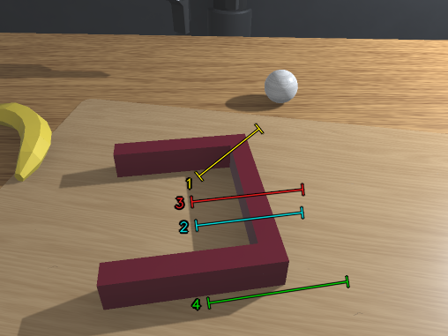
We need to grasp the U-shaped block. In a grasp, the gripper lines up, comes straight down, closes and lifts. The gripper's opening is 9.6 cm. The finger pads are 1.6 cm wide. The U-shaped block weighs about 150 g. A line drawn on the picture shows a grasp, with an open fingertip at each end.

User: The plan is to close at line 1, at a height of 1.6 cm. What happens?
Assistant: It's held firmly, and lifts cleanly.
